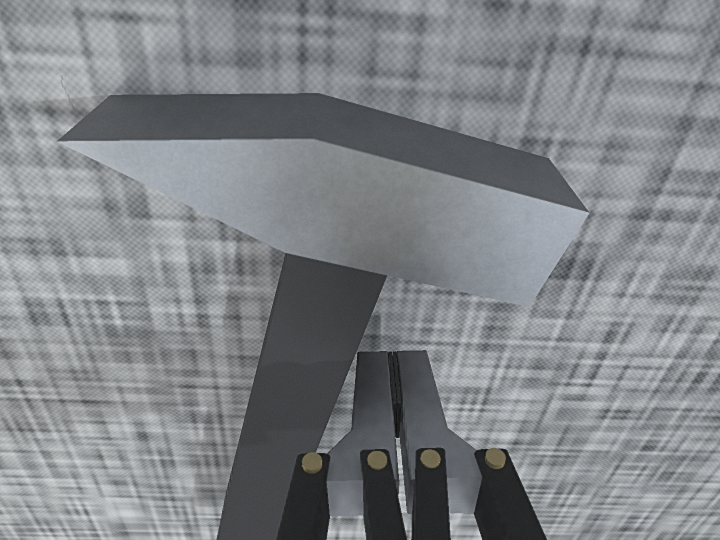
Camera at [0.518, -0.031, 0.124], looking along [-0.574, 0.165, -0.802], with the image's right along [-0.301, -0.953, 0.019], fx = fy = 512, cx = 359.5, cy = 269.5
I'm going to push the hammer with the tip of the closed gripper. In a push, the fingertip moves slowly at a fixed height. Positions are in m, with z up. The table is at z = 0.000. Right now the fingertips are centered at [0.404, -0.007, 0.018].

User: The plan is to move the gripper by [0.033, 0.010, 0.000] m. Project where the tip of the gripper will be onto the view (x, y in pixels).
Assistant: [322, 297]

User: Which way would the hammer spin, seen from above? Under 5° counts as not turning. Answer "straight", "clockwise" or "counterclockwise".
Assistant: clockwise
